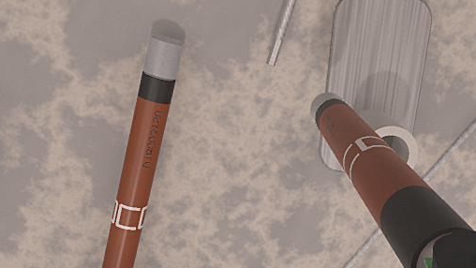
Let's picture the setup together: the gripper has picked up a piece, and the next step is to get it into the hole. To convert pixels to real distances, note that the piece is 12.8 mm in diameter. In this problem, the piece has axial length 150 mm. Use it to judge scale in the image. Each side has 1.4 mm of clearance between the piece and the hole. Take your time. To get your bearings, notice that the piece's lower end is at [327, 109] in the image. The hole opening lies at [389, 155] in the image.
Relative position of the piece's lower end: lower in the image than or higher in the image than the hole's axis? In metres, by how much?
higher, 0.0184 m

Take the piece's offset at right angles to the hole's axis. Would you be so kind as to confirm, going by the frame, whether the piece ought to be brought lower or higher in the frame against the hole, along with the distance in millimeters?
Lower, 18.4 mm

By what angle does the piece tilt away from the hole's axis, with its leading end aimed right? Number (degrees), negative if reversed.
+0.5

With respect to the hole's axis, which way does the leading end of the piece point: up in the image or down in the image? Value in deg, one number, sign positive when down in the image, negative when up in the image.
+0.7

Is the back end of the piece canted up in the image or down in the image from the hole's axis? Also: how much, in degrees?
up, 0.7 degrees
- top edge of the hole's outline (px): [390, 135]
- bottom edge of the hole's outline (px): [388, 174]
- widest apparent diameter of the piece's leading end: 30 px
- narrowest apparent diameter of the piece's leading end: 29 px
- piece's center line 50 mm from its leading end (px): [354, 143]
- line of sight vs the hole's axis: 22.2 degrees
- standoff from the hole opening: 0.0008 m
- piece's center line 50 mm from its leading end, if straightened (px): [355, 145]
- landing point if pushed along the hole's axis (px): [327, 109]
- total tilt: 0.9 degrees
